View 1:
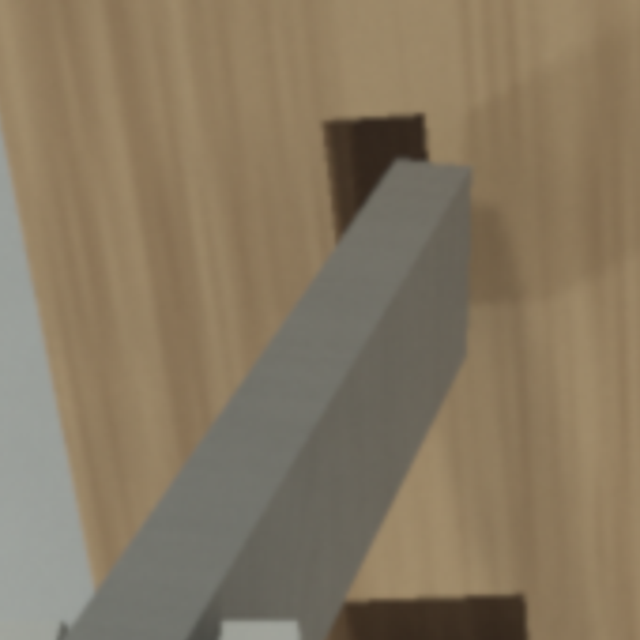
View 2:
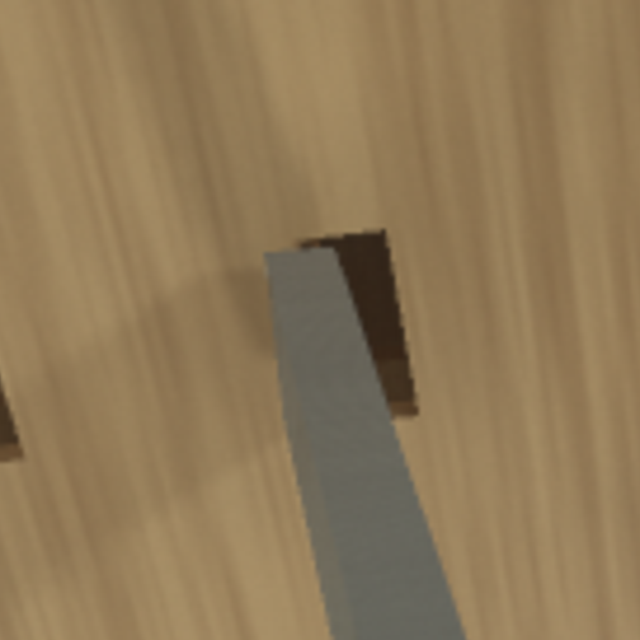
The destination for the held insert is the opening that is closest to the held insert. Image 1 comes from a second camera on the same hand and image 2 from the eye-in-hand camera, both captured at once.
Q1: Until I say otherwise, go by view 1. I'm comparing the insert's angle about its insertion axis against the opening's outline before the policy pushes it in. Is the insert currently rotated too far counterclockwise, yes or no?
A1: No.

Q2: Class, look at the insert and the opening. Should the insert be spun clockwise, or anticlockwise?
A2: anticlockwise

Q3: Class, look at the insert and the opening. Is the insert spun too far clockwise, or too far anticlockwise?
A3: clockwise

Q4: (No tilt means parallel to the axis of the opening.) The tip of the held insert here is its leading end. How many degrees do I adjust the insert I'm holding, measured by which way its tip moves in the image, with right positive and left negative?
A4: -8°

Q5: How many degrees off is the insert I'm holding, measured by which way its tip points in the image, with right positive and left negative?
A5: 8°

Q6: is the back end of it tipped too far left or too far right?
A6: left

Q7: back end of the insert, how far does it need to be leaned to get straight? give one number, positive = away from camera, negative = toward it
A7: -2°

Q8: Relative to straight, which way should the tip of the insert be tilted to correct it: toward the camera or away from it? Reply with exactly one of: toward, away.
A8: away

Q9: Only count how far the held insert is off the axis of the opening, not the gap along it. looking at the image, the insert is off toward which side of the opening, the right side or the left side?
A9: the right side
